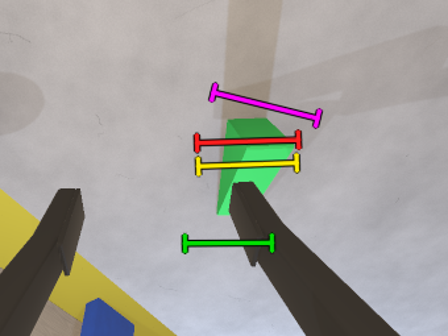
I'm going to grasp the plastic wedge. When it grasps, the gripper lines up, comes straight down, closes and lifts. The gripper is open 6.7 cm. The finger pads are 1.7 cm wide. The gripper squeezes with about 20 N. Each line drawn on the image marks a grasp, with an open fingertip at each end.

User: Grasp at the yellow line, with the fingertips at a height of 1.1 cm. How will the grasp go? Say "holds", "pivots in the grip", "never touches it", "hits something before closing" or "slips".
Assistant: holds
